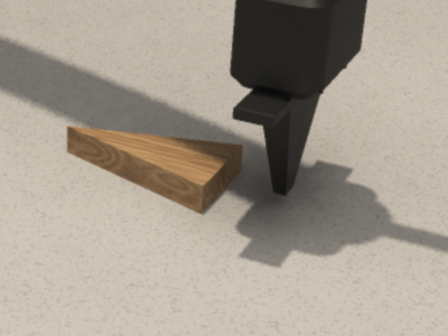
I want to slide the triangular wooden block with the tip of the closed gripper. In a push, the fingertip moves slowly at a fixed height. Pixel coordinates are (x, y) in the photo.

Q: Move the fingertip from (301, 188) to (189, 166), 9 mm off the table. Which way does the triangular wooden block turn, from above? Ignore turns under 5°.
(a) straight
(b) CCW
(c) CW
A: a
